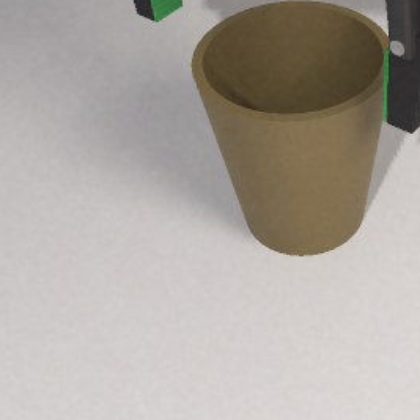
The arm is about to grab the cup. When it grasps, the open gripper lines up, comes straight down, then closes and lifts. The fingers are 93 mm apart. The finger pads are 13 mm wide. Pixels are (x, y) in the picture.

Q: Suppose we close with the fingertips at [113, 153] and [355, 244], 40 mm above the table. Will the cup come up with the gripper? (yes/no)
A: no
